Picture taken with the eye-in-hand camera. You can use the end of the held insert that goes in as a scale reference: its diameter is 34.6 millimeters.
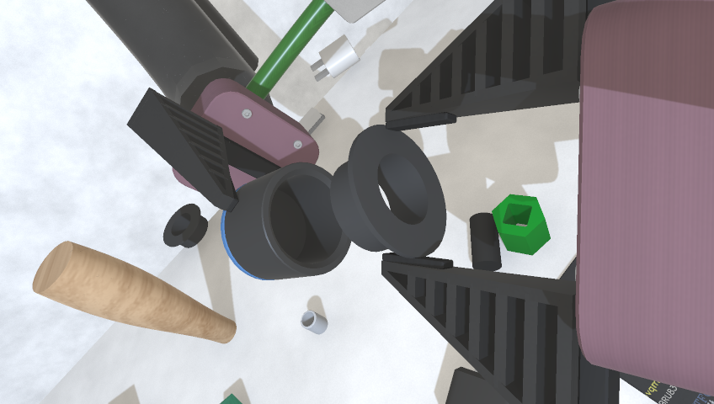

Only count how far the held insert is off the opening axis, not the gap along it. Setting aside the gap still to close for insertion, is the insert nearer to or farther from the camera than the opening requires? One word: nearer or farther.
farther

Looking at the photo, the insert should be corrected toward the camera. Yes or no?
Yes

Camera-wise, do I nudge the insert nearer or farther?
nearer

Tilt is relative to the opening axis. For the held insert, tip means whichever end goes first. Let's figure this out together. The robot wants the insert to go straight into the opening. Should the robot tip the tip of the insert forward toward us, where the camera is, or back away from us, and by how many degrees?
Back away from us, 1.9 degrees.

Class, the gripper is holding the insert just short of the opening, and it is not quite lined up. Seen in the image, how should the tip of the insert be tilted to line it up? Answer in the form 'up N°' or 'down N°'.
up 7.5°

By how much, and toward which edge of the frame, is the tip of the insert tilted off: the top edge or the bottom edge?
7.5° toward the bottom edge
